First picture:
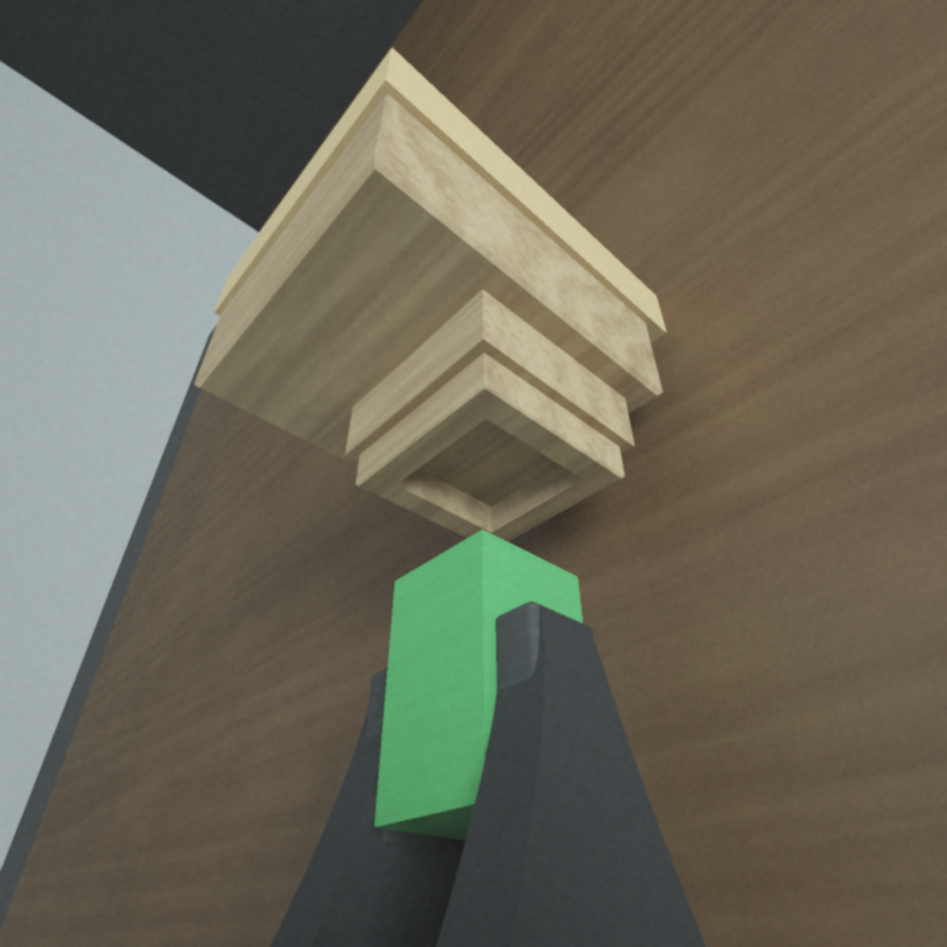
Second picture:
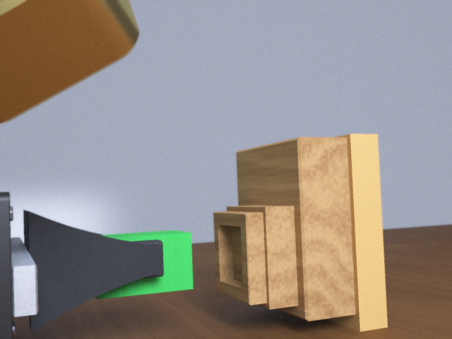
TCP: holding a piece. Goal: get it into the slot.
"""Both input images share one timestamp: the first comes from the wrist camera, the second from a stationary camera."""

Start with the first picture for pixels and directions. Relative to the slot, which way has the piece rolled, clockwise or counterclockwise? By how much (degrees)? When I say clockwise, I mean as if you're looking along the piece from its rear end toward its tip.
0°
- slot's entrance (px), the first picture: [489, 482]
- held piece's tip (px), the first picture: [485, 579]
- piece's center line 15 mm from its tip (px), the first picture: [486, 669]
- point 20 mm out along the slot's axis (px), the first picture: [491, 581]
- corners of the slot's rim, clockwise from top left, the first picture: [396, 484], [486, 418], [583, 479], [491, 532]
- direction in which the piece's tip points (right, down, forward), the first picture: [0.00, -0.78, 0.62]
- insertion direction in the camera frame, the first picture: [0.00, -0.78, 0.62]
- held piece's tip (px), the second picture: [183, 258]
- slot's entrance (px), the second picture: [229, 255]
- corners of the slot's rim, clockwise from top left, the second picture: [217, 224], [240, 226], [243, 289], [220, 281]
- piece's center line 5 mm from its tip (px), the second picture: [171, 259]
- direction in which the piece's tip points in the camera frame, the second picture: [0.92, -0.02, 0.38]
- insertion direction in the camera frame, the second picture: [0.92, -0.02, 0.38]
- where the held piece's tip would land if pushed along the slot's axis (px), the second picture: [228, 254]
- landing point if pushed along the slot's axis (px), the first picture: [484, 483]
